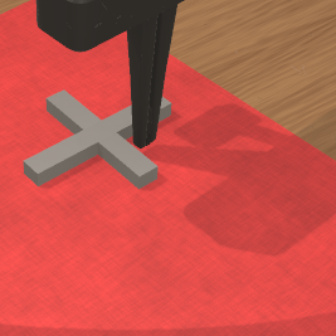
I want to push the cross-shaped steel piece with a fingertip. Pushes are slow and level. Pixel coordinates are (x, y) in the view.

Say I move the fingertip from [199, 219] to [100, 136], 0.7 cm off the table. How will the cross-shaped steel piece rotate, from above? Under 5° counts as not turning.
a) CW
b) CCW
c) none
c
